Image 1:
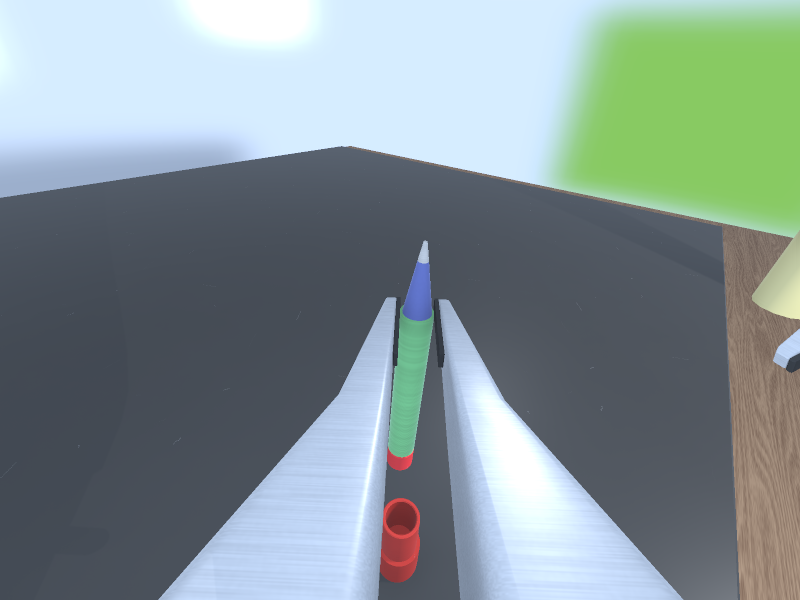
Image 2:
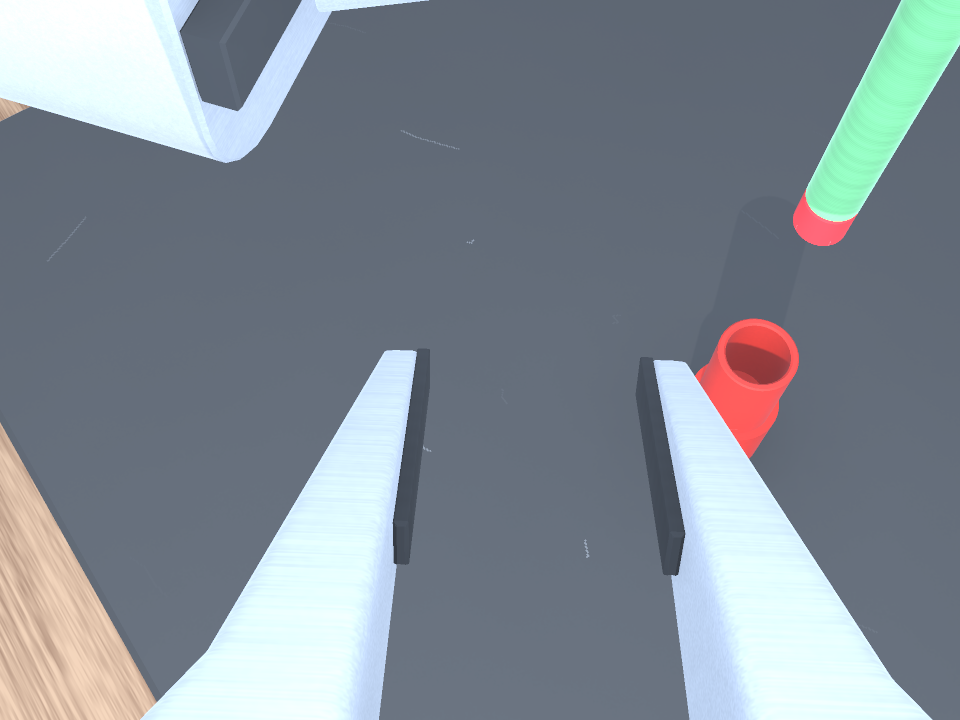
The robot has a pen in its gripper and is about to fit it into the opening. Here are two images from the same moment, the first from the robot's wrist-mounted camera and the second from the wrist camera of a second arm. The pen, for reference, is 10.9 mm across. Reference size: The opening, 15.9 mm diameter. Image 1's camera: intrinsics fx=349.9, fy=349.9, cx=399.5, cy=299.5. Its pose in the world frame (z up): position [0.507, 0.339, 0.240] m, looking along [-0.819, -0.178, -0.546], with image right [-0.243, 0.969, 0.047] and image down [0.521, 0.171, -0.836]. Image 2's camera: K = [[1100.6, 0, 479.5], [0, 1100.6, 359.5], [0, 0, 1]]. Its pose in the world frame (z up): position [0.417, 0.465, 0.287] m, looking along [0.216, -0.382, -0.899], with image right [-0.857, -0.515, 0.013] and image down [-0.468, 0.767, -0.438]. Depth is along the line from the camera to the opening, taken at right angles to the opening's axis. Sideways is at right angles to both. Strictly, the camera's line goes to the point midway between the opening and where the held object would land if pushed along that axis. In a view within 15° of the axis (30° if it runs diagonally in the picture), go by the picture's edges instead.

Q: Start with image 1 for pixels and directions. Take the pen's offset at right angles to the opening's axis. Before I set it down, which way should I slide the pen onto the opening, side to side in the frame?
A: Right

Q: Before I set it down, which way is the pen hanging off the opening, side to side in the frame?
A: Left

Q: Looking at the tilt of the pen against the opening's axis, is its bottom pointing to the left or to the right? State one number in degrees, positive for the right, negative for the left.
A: -1

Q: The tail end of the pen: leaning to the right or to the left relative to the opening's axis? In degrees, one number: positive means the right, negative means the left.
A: +1

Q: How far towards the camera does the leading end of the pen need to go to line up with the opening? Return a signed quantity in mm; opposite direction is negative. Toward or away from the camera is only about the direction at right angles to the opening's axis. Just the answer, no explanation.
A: -1

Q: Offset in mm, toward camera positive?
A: 1 mm
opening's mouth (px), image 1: [401, 517]
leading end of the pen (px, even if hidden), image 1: [399, 459]
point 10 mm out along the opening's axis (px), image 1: [402, 507]
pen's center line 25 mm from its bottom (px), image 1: [403, 421]
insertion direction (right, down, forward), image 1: [-0.05, 0.84, 0.55]
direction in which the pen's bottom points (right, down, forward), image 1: [-0.07, 0.84, 0.54]
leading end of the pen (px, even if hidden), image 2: [818, 225]
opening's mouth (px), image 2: [758, 353]
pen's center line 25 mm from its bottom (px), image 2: [858, 152]
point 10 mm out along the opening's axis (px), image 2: [768, 334]
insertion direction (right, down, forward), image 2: [-0.01, 0.44, 0.90]
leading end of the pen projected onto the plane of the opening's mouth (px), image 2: [757, 341]
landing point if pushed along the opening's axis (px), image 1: [394, 518]
